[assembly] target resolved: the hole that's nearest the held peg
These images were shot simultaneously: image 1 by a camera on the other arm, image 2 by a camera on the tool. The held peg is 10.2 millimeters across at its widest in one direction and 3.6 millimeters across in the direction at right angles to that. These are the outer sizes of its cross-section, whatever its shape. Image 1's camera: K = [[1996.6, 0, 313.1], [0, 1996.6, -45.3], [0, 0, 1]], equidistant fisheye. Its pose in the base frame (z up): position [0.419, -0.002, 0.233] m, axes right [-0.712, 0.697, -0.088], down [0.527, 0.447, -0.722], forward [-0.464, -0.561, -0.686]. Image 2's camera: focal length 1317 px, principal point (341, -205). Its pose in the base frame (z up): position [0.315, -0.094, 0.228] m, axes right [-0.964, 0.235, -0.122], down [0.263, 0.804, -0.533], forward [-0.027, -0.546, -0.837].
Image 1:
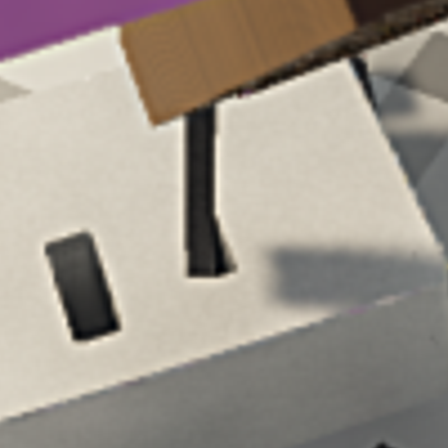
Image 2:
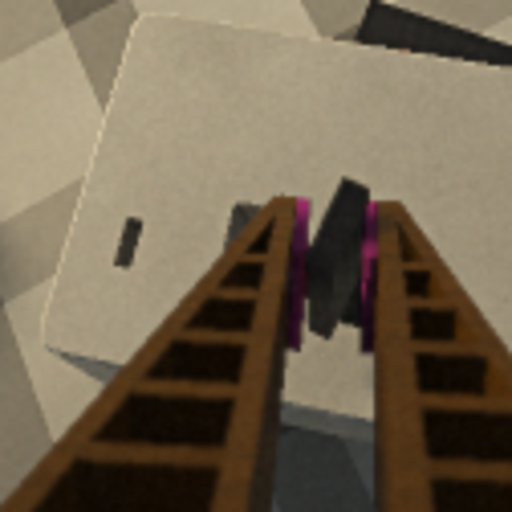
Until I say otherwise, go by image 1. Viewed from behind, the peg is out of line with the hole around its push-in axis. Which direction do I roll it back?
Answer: Counterclockwise
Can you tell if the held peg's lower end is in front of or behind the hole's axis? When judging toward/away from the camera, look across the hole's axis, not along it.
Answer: In front
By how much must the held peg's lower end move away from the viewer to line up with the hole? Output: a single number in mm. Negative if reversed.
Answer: 4
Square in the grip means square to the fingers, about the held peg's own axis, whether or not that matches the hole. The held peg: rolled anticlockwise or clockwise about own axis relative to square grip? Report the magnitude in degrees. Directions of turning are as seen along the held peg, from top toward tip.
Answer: Clockwise, 23°
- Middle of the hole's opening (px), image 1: (212, 246)
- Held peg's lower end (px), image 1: (198, 247)
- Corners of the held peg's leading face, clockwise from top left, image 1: (183, 218), (210, 217), (214, 277), (186, 278)
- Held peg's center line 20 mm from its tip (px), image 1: (199, 142)
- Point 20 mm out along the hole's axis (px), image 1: (193, 148)
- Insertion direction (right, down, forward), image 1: [0.09, 0.72, 0.69]
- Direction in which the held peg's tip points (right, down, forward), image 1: [-0.05, 0.75, 0.66]
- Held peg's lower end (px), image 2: (333, 301)
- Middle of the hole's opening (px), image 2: (358, 288)
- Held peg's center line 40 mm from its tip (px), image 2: (337, 240)
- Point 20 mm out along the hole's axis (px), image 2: (341, 255)
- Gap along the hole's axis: 5 mm
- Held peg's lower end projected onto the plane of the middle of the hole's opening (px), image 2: (338, 308)
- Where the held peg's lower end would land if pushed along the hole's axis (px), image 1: (203, 269)
